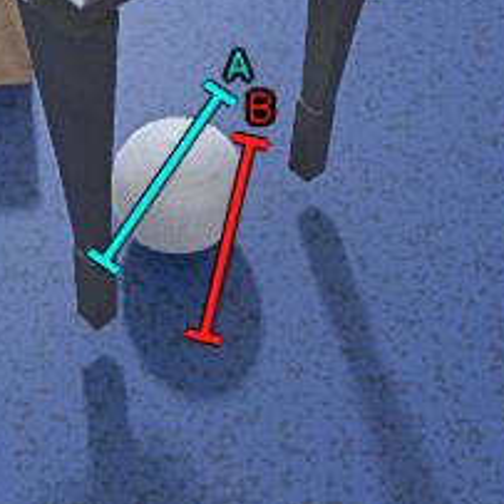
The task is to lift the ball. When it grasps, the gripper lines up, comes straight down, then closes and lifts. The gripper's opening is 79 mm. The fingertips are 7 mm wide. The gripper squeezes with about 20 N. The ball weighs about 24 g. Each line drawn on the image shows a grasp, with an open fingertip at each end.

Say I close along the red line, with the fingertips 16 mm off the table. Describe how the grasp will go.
A finger catches its edge, and pushes it aside.
